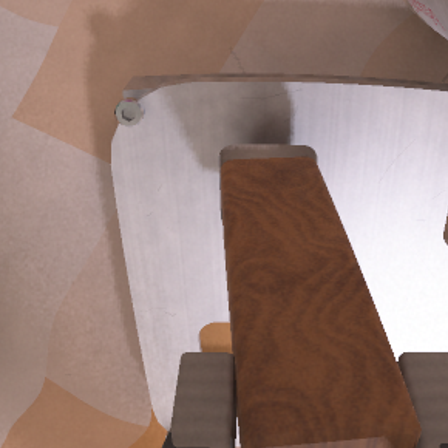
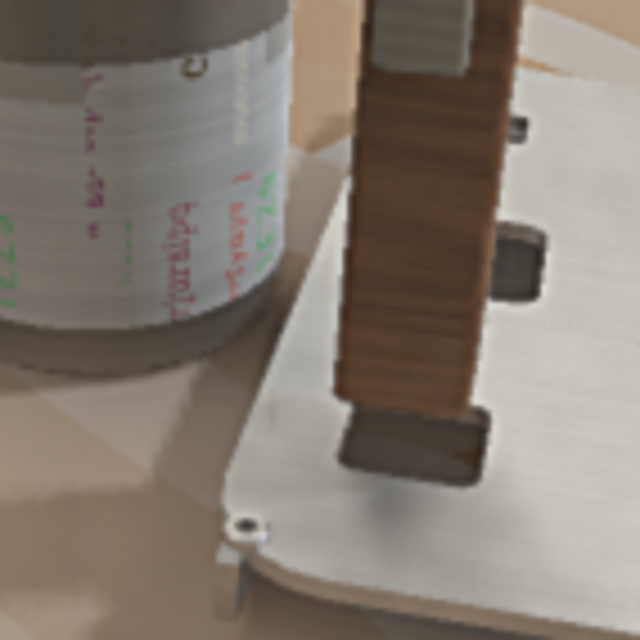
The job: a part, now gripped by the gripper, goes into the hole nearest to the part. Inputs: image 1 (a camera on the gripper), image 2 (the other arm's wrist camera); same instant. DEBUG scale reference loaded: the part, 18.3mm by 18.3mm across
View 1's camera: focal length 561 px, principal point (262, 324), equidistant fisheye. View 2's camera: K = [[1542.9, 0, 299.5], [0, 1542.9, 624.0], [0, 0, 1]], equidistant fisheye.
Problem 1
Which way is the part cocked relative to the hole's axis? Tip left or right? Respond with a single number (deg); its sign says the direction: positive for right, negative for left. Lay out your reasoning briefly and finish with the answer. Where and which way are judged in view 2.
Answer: Tip at (406, 382)
30 mm back along its center line: (428, 177)
If it were straight, that would be at (426, 186)
The difference has a component of 0.6 px right
At about 7.97 px/mm, that's 0.6 / 7.97 = 0.1 mm
Its rear end leans asin(0.1 / 30) = 0° that way
Answer: 0
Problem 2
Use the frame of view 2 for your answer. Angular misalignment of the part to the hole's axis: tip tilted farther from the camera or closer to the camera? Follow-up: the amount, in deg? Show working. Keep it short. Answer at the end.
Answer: Tip at (406, 382)
30 mm back along its center line: (428, 177)
If it were straight, that would be at (426, 186)
The difference has a component of 9.9 px farther from the camera
At about 3.49 px/mm, that's 9.9 / 3.49 = 2.8 mm
Its rear end leans asin(2.8 / 30) = 5° that way, so its tip points closer to the camera
Answer: Closer, 5 degrees
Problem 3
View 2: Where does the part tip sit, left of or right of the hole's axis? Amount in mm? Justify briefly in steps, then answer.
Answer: Tip at (406, 382), hole at (415, 436)
Gap along the axis ≈ 8.6 mm
Pushed straight in, it lands at (401, 433)
Its miss has a component of 15.1 px left
Scale that way ≈ 7.19 px/mm
Offset = 15.1 / 7.19 = 2.1 mm
Answer: Left, 2.1 mm
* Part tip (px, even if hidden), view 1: (268, 198)
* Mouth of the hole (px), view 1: (267, 188)
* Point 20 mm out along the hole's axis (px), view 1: (268, 239)
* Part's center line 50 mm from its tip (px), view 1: (310, 389)
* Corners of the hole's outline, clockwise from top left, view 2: (357, 385), (494, 408), (479, 491), (331, 467)
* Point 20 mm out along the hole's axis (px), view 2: (429, 314)
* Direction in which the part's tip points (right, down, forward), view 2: [-0.06, 0.79, 0.61]
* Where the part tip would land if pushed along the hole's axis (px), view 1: (268, 179)
